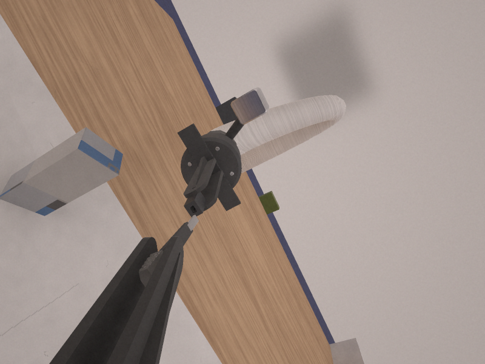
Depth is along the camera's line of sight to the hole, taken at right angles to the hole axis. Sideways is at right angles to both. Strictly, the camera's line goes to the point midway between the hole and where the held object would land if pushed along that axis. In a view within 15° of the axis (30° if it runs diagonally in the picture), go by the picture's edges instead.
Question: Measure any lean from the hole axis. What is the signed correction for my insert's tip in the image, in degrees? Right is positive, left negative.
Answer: -10°

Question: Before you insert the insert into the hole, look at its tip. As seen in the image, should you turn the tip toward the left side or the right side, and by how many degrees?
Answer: The left side, 10 degrees

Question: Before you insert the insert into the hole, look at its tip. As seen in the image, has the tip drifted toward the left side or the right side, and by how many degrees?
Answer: The right side, 10 degrees

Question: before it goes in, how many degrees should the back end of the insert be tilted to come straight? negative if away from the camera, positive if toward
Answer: +6°

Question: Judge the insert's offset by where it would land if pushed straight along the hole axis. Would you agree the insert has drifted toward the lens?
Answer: Yes

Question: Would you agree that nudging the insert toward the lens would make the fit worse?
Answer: Yes

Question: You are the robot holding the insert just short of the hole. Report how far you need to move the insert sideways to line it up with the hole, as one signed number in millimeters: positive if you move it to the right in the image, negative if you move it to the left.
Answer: -4 mm
